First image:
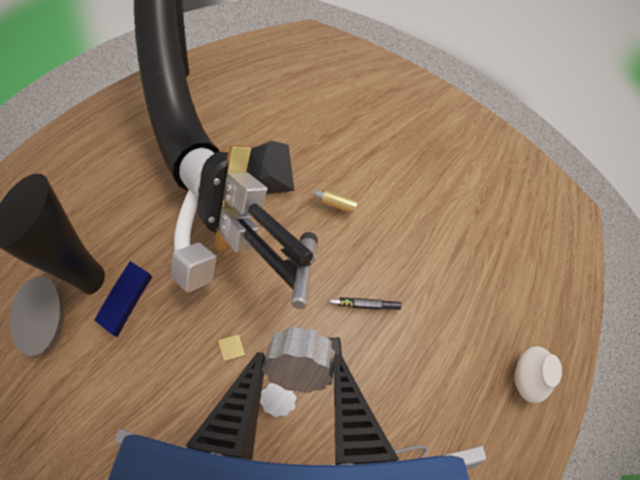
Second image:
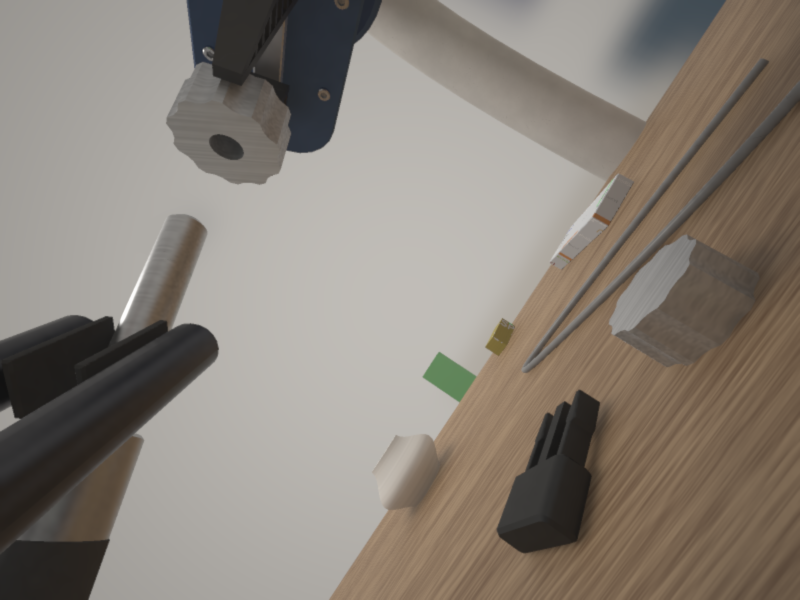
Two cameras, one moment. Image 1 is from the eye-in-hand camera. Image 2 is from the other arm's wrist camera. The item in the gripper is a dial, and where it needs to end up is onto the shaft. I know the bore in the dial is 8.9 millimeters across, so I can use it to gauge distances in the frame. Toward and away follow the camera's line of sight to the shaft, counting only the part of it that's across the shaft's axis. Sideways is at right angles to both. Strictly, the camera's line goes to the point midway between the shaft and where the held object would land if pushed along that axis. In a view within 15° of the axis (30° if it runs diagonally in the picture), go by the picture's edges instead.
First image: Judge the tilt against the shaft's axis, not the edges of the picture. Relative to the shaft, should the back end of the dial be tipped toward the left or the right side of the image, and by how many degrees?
Toward the right side, 3 degrees

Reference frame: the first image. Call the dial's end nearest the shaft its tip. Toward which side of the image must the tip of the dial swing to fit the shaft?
Left

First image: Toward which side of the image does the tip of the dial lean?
Right

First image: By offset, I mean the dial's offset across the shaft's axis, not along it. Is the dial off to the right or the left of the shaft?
It's off to the right.

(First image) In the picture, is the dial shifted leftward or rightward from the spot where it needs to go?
It's shifted rightward.
